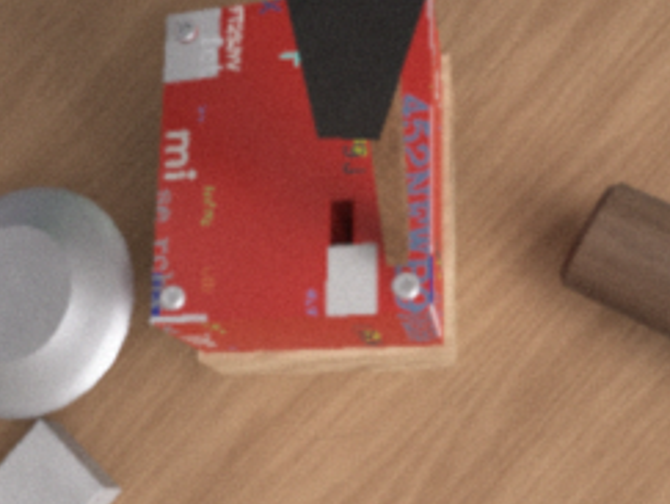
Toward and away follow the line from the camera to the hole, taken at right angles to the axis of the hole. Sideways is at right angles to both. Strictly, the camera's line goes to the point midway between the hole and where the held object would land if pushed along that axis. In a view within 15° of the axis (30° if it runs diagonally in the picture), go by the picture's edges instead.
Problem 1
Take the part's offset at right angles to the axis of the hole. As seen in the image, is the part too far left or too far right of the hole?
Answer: Too far right
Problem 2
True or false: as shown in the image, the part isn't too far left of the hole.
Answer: True
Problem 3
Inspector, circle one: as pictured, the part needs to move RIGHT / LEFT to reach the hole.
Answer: Left
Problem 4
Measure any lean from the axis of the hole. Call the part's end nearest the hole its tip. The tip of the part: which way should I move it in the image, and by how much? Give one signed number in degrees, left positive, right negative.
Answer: -6.5°
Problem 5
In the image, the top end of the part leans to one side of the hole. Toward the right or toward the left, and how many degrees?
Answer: Toward the right, 6.5°
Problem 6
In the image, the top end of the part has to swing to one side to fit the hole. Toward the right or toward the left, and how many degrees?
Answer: Toward the left, 6.5°
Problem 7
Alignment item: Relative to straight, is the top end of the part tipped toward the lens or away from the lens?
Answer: The top end is tipped 3.6° away from the lens.
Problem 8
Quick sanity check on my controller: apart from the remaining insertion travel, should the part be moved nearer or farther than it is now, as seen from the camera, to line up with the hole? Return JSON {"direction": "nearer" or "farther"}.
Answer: {"direction": "farther"}
